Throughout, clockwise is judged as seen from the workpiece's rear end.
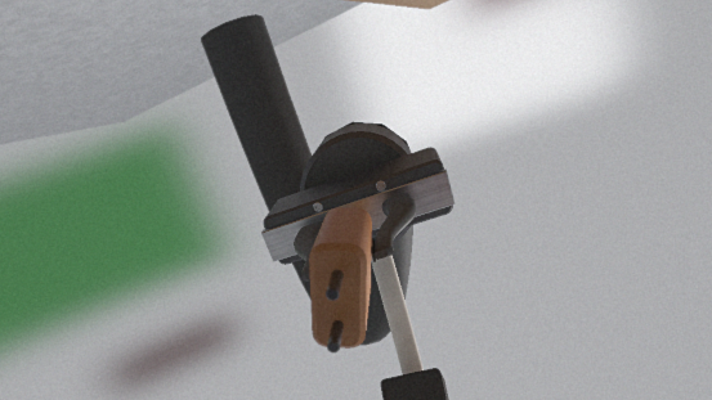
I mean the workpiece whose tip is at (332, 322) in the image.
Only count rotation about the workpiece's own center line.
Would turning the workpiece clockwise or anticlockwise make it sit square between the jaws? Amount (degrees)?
Clockwise, 19 degrees
